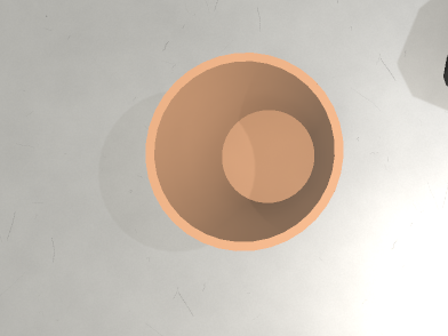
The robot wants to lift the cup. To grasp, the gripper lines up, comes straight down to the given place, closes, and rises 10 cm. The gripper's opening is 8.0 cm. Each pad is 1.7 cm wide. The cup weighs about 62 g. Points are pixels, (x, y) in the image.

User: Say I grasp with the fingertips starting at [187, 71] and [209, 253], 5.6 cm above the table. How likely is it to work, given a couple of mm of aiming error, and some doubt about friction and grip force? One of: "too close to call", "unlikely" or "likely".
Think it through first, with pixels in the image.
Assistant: Way in: clear.
The fingers overlap it by 2.8 cm from their tips.
Width at the pads: 6.9 cm
Once gripped, the pads press on it about 20° from head-on.
Weight: about 62 g
Center of mass: [259, 153], 2.6 cm horizontally from the middle of where it's gripped
The pads can hold that.
Answer: likely
